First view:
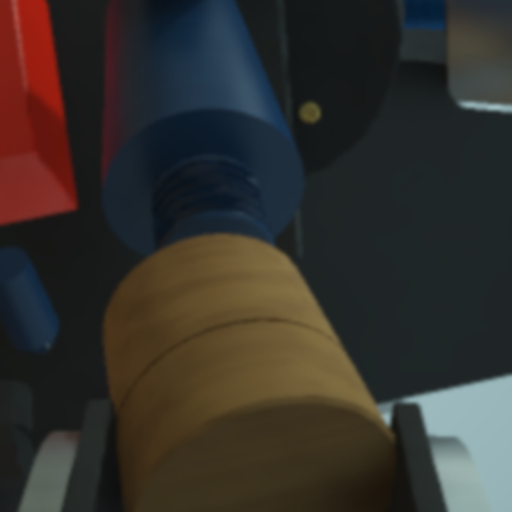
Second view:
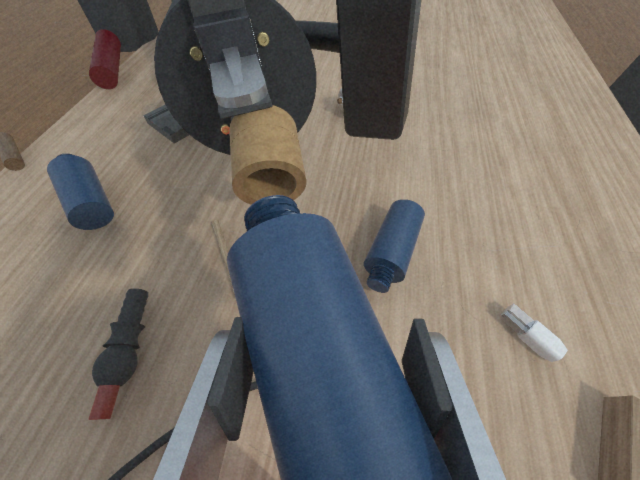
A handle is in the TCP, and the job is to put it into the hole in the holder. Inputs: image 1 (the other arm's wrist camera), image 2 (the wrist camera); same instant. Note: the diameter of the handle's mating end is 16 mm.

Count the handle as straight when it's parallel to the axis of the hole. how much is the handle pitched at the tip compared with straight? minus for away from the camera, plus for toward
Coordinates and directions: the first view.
-9.4°
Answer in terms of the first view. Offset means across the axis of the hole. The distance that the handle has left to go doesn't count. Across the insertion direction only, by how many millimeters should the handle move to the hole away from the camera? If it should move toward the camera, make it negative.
-1.2 mm
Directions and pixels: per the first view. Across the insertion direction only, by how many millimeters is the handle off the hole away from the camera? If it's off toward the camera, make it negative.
+1.2 mm
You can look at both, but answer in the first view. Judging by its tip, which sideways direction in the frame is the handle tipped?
Left
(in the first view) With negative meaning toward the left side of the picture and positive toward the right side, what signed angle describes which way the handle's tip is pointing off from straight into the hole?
-8.0°
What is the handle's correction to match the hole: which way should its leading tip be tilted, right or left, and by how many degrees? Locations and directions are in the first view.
Right, 8.0 degrees
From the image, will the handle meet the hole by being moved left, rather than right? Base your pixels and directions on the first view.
Yes
